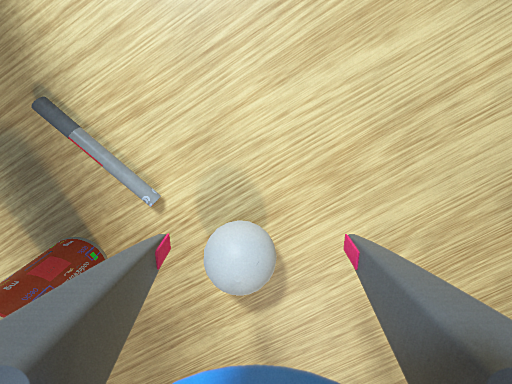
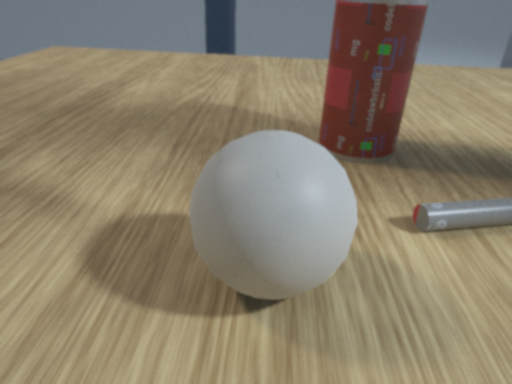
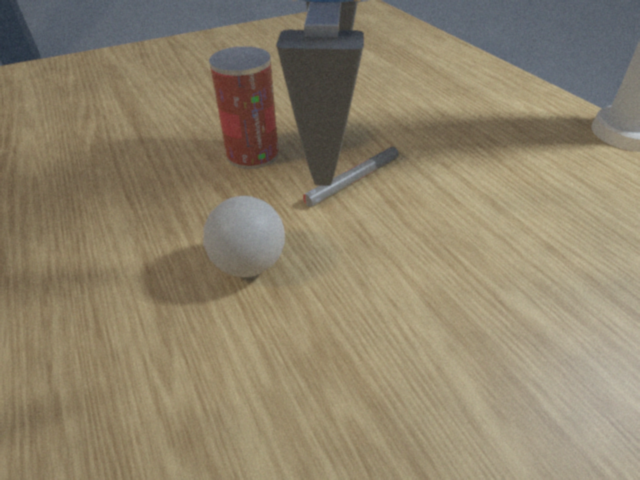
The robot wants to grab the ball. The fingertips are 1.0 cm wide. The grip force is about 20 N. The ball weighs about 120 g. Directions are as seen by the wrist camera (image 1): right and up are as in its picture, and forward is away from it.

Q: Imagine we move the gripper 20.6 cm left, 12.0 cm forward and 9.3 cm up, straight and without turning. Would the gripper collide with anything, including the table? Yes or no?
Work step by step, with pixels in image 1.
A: Path of the gripper's tip: [257, 241] to [44, 124]
Height above the table: 14.7 cm to 0.6 cm
Nothing is in the way.
Answer: No
